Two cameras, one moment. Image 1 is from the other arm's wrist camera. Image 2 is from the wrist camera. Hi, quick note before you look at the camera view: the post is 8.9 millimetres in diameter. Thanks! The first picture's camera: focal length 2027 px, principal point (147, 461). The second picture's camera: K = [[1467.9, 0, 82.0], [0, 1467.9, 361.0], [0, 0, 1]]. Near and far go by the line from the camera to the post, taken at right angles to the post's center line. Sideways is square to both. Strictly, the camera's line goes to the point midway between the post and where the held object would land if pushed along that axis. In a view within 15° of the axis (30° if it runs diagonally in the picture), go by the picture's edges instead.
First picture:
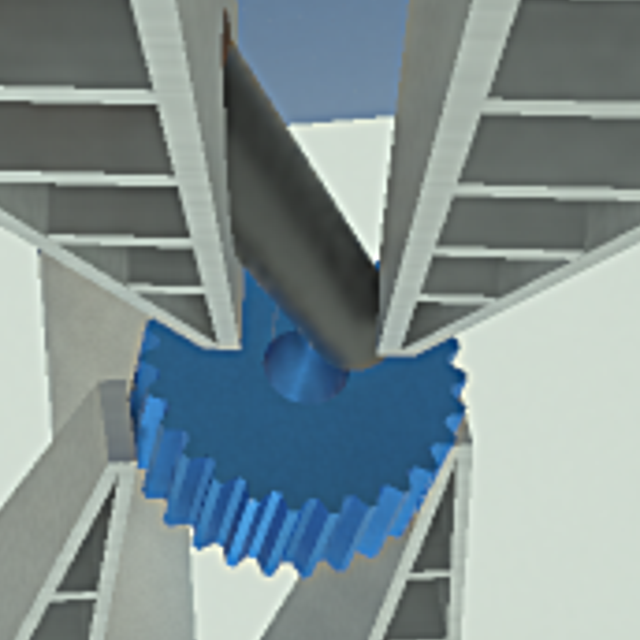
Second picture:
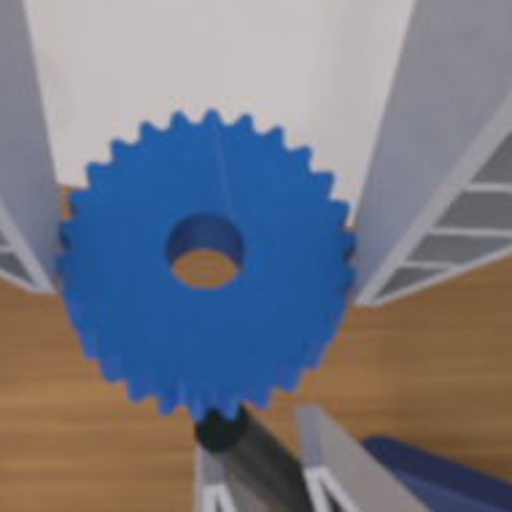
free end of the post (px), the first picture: (355, 324)
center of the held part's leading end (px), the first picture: (306, 366)
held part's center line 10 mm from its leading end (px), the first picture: (288, 413)
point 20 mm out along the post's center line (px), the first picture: (393, 376)
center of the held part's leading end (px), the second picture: (203, 284)
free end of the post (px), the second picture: (220, 424)
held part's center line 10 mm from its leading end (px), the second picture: (204, 263)
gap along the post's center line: 29.8 mm
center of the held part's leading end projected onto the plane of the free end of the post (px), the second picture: (290, 379)
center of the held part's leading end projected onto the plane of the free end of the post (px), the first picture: (237, 288)
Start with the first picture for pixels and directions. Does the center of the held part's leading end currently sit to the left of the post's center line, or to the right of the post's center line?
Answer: left
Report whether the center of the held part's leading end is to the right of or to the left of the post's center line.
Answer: left
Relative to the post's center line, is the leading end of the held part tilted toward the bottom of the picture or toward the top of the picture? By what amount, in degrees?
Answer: 17° up
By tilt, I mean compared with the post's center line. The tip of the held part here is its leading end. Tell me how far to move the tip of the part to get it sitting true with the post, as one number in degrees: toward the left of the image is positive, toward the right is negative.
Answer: 23°
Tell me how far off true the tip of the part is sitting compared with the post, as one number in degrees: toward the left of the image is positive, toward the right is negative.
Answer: -23°
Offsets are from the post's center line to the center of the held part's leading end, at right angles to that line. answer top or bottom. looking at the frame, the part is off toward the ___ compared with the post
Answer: top
